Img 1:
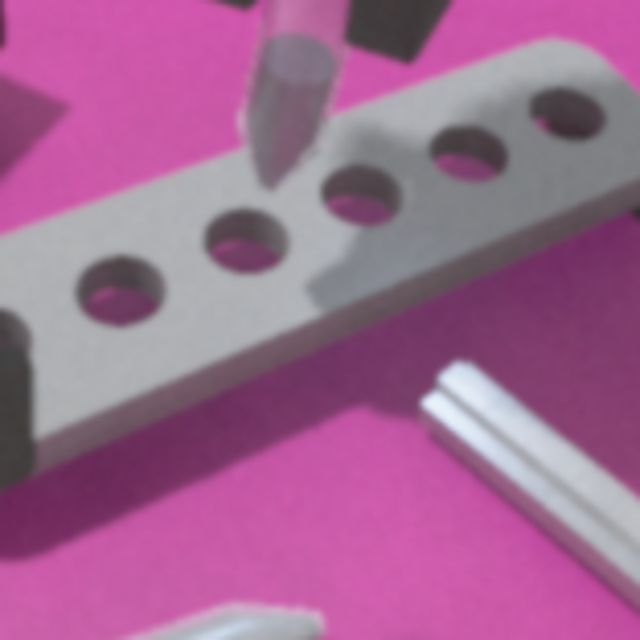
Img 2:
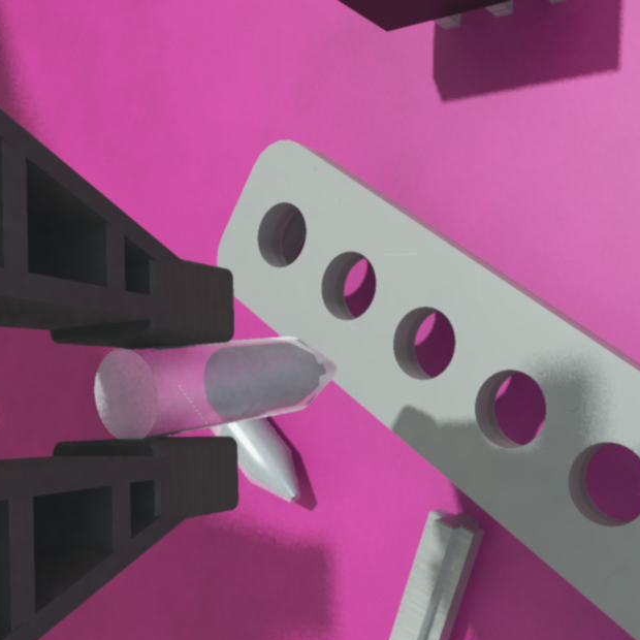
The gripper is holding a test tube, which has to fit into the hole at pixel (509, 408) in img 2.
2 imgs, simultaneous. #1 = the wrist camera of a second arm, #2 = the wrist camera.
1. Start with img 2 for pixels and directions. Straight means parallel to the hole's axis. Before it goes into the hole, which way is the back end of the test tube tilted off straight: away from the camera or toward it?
The back end is tilted 2° toward the camera.
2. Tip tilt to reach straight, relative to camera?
2° toward the camera.
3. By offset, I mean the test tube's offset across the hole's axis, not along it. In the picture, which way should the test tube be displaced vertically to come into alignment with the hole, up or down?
Down
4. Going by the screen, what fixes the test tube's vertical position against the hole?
Bring it lower
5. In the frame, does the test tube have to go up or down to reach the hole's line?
It has to go down in the frame.
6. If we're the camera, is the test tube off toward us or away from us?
away from us
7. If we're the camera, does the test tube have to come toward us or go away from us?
toward us
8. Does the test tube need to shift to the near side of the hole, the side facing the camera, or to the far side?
near
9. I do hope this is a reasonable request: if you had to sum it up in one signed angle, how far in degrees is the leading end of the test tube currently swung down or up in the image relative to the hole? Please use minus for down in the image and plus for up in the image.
+6°
